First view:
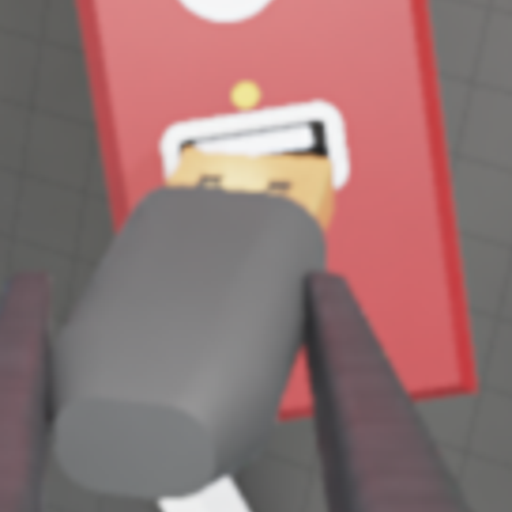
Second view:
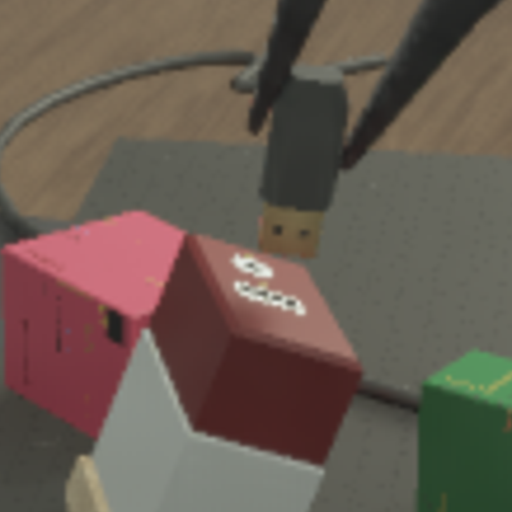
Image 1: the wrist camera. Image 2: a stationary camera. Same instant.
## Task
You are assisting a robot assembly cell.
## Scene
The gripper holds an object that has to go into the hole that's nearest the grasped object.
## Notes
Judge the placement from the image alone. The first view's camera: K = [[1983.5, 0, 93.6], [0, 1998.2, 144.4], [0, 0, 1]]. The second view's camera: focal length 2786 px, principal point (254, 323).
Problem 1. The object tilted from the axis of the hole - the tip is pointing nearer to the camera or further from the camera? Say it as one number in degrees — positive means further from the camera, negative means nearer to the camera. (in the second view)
+13

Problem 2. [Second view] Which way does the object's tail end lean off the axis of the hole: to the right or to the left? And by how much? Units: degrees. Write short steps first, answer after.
Tip at (286, 250)
30 mm back along its center line: (309, 119)
If it were straight, that would be at (342, 117)
The difference has a component of 29.5 px to the left
At about 5.03 px/mm, that's 29.5 / 5.03 = 5.9 mm
Its tail end leans asin(5.9 / 30) = 11° that way, so its tip points to the right
=> 11° left

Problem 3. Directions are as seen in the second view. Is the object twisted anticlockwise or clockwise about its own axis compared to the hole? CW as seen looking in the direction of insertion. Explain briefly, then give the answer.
Across its tip, its midline runs from (257, 246) to (316, 254)
Matched to the hole, that would run from (258, 249) to (315, 251)
So it's rolled about 10° clockwise
=> Clockwise
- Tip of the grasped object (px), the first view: (259, 178)
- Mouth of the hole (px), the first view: (254, 157)
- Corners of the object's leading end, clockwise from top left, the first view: (184, 145), (335, 158), (334, 211), (185, 197)
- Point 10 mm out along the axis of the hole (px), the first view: (260, 186)
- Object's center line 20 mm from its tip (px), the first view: (204, 295)
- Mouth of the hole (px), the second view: (268, 297)
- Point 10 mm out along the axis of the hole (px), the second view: (287, 253)
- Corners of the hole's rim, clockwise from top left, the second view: (237, 283), (294, 300), (300, 310), (243, 293)
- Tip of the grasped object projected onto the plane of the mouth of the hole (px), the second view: (268, 295)
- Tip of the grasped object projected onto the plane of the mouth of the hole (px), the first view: (253, 149)
